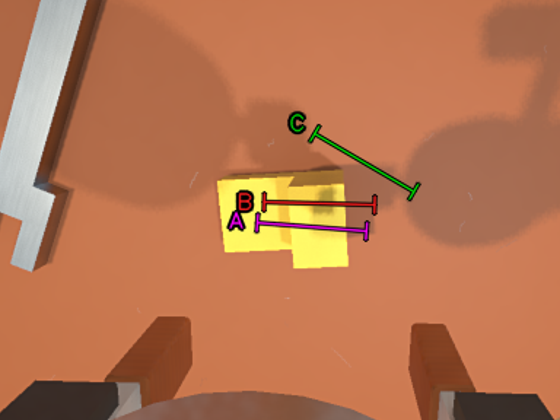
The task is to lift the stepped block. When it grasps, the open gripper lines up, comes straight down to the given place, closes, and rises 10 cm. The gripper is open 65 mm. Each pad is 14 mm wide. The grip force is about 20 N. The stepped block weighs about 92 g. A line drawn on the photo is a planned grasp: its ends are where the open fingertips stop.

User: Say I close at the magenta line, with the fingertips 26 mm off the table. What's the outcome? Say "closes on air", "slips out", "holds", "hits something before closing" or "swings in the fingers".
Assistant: holds
